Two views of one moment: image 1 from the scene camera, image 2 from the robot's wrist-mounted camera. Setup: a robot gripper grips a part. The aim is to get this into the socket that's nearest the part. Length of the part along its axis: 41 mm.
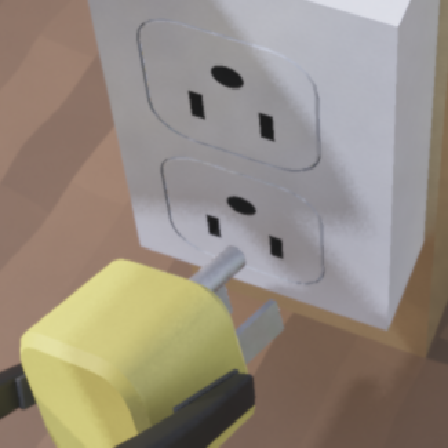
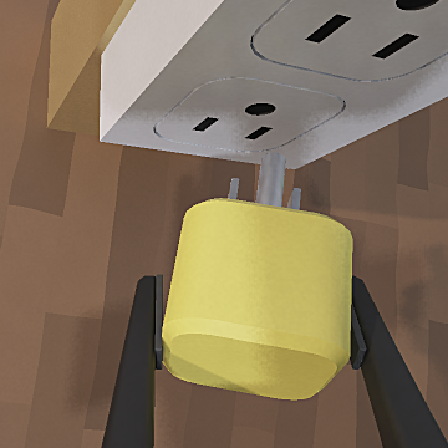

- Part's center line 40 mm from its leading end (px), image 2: (246, 365)
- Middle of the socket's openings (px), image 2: (244, 120)
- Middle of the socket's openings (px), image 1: (243, 222)
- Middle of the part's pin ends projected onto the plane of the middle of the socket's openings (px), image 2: (266, 124)
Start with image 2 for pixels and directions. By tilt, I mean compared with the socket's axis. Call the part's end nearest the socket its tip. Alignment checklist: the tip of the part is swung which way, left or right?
right
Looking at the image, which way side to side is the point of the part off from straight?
Right
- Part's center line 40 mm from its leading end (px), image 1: (90, 419)
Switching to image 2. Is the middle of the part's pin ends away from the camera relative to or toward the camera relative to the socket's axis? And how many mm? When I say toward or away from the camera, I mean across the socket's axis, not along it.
Away, 2.8 mm
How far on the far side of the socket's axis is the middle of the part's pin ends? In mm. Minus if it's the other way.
2.8
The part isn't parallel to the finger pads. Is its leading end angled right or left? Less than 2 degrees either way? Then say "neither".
Right
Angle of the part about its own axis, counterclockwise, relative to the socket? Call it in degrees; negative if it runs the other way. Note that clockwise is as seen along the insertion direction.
23
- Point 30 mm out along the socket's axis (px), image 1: (176, 361)
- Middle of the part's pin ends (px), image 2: (268, 176)
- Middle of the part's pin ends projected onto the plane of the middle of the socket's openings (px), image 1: (269, 231)
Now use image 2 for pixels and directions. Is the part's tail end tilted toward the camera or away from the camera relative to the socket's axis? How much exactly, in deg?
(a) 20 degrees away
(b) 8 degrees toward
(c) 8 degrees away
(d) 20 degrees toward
d
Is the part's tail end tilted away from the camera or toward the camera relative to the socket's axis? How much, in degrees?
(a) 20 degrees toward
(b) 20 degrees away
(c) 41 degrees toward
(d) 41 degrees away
a
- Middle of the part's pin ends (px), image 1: (245, 281)
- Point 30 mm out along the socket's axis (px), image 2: (248, 266)
